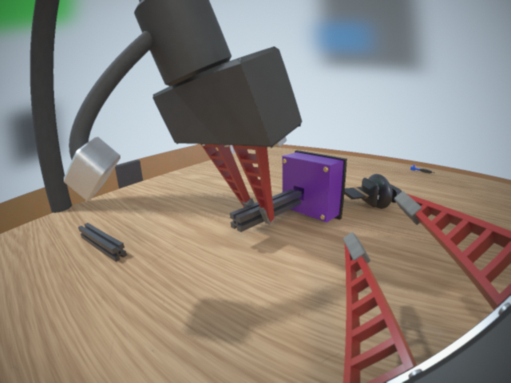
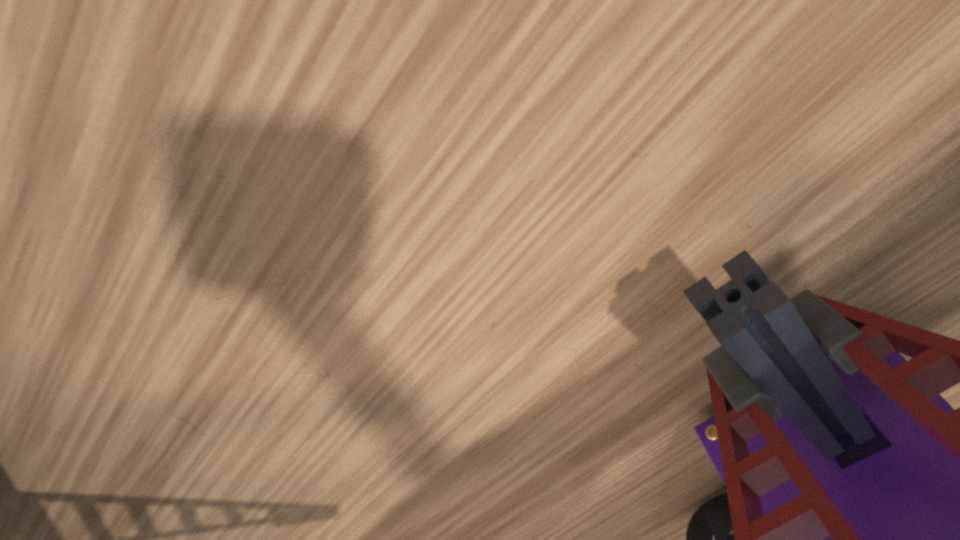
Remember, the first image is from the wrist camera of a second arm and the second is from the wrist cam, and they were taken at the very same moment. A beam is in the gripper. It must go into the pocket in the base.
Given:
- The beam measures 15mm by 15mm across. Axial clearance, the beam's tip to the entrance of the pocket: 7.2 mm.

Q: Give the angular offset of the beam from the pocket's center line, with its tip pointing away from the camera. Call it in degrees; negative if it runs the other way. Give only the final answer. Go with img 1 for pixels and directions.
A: 0

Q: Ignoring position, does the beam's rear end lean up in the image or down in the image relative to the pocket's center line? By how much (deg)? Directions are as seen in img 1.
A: 0°

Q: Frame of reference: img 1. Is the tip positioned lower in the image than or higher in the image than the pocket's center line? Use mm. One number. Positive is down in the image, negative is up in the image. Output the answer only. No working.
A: 2.4

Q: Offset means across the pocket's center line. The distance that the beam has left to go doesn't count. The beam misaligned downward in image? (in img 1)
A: Yes
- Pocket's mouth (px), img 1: (298, 193)
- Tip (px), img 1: (296, 196)
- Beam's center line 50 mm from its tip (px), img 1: (265, 209)
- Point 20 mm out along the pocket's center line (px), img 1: (287, 197)
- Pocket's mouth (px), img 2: (849, 434)
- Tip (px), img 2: (834, 426)
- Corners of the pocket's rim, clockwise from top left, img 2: (809, 424), (855, 401), (892, 445), (841, 469)
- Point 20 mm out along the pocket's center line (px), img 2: (834, 414)
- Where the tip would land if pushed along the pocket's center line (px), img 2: (839, 433)
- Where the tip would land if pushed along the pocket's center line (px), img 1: (299, 194)
